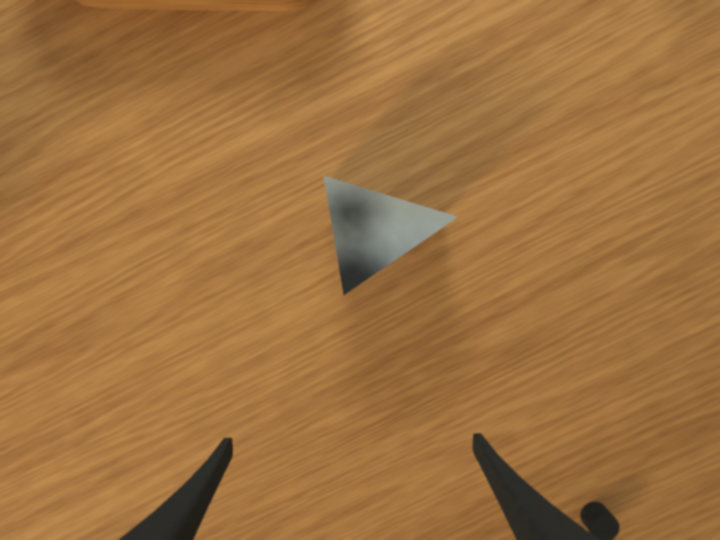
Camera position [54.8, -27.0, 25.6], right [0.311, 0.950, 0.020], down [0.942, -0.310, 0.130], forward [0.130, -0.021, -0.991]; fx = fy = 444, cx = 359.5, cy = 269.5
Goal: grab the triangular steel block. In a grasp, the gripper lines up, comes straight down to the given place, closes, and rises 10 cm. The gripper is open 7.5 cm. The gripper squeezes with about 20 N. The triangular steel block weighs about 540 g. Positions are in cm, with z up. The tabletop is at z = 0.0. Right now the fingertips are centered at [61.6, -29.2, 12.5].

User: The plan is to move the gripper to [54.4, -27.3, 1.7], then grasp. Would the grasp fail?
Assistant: Yes

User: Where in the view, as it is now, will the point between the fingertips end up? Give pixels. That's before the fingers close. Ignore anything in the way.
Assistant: [342, 206]
